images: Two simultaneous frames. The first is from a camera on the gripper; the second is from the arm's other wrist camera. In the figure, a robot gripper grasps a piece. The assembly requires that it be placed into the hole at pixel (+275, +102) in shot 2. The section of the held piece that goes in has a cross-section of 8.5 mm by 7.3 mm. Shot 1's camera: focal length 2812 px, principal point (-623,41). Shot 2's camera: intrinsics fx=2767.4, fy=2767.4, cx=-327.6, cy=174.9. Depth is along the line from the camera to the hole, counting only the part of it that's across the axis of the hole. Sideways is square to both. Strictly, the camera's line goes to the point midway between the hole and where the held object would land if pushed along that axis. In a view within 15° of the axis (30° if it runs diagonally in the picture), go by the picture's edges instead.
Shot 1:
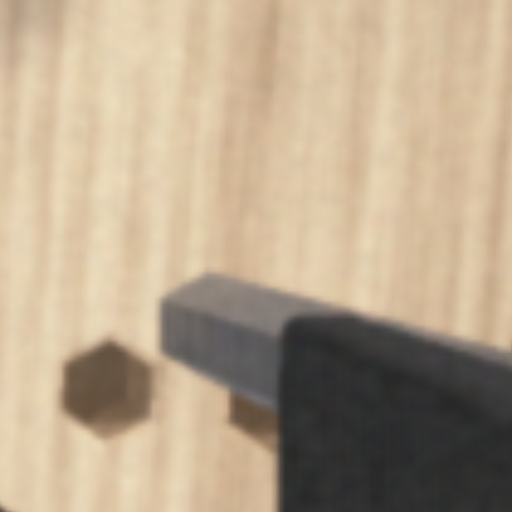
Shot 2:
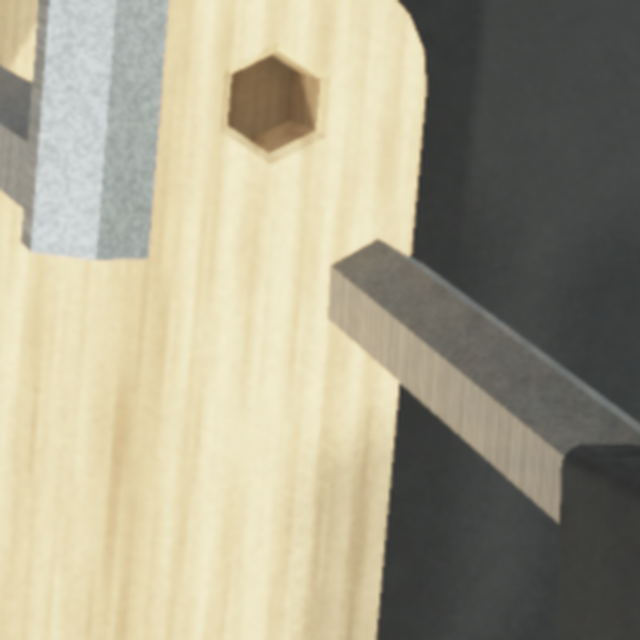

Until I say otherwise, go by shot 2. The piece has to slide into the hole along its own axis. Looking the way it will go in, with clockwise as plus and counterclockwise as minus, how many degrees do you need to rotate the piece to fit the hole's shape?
+3°
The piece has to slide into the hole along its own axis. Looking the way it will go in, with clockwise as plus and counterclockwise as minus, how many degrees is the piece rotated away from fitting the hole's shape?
-3°
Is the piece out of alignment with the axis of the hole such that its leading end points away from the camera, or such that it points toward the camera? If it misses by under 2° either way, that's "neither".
toward
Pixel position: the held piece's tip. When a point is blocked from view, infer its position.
(373,289)
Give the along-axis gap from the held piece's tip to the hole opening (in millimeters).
31.7 mm
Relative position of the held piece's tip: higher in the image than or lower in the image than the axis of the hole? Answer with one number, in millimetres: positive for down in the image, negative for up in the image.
10.5
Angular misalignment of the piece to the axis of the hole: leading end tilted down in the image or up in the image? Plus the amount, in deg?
up, 4°
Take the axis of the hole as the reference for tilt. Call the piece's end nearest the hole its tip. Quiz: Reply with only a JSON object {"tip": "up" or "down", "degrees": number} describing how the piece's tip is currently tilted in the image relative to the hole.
{"tip": "up", "degrees": 4}
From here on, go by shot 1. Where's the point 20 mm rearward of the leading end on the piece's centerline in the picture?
(272,348)
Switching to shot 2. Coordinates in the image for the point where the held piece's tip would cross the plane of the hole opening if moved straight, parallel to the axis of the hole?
(273,232)
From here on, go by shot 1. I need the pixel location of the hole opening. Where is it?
(109,392)
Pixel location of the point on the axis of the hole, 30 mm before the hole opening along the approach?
(198,469)
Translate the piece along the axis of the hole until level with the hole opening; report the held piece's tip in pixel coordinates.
(110,262)
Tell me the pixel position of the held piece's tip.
(206,325)
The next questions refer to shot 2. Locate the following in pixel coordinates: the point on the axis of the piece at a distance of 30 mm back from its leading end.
(511,401)
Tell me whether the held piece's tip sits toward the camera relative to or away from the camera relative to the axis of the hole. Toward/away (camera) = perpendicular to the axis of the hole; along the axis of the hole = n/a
away
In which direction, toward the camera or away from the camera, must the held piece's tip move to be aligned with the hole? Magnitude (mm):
toward, 5.0 mm
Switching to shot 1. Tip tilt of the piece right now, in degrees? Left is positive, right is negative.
-2°
